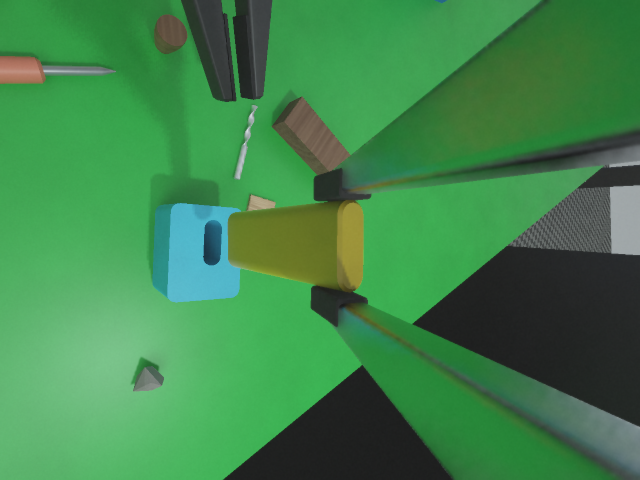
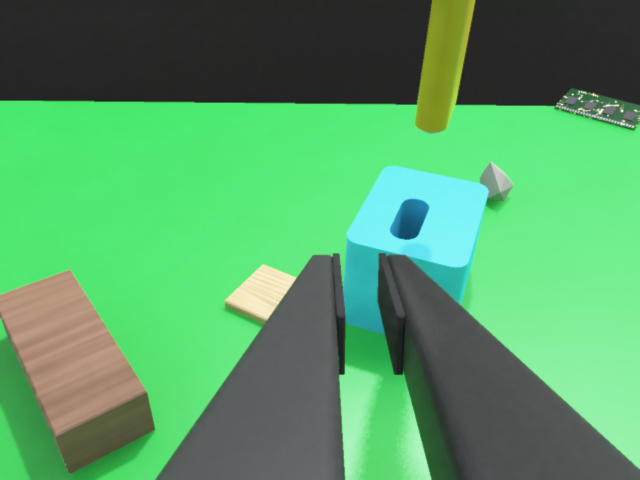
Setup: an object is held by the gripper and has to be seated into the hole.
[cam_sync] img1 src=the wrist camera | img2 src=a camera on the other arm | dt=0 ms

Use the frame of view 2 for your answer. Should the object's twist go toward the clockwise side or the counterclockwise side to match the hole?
clockwise
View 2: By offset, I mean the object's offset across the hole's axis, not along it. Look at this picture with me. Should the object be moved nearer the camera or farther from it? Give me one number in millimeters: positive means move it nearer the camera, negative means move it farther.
-6 mm
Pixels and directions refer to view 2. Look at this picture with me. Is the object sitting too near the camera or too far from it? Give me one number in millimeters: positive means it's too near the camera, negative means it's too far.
+6 mm
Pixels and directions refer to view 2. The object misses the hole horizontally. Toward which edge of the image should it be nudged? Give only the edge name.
left
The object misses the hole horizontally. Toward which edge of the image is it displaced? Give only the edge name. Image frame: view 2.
right
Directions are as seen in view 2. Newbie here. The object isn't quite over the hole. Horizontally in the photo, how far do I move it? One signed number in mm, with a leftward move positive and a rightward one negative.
+4 mm
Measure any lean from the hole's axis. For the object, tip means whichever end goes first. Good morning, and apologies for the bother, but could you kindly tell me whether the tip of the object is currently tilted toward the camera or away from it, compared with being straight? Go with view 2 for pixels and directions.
Away
